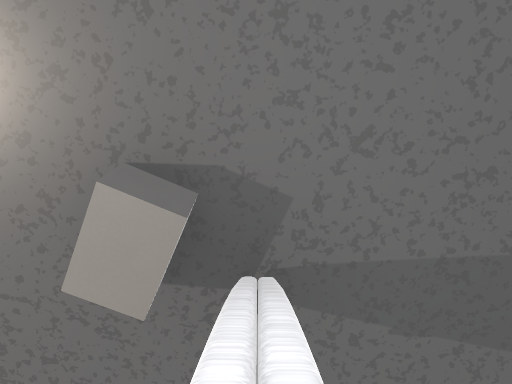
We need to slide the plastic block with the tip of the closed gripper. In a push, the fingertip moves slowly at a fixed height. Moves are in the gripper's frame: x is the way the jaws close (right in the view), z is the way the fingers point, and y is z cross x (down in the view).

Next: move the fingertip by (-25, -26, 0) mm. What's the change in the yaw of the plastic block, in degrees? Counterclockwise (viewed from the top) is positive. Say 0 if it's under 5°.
28
